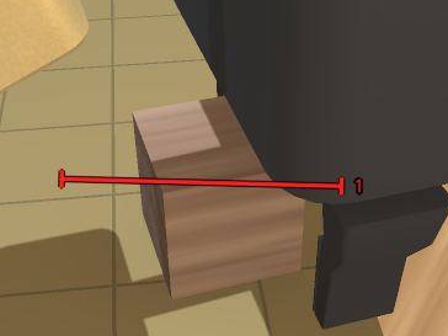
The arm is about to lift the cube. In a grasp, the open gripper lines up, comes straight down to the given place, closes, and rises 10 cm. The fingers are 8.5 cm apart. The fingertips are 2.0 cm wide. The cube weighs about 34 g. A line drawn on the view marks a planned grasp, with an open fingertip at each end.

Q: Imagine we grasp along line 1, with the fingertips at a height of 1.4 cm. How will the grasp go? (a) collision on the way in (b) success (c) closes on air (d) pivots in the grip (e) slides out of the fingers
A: b
